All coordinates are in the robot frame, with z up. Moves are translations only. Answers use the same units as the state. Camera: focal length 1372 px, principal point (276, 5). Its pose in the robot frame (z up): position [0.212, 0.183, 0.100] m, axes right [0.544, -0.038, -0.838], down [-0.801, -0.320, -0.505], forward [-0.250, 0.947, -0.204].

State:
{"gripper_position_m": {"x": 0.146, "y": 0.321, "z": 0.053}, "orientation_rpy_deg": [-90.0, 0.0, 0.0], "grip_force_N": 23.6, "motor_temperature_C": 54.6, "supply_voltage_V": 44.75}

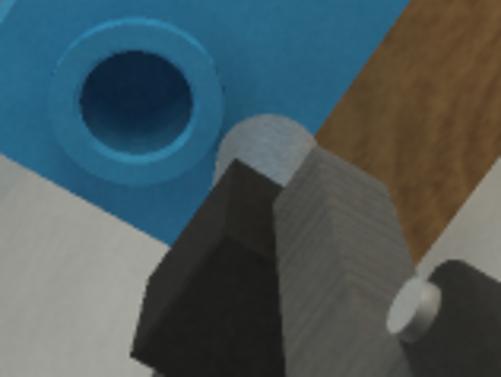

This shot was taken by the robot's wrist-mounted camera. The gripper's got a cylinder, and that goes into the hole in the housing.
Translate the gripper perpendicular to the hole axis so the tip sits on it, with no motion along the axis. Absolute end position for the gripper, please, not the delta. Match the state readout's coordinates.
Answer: {"x": 0.140, "y": 0.321, "z": 0.071}
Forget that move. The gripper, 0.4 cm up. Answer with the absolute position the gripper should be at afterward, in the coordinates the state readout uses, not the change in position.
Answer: {"x": 0.146, "y": 0.321, "z": 0.057}
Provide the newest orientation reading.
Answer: [-90.0, 0.0, 0.0]
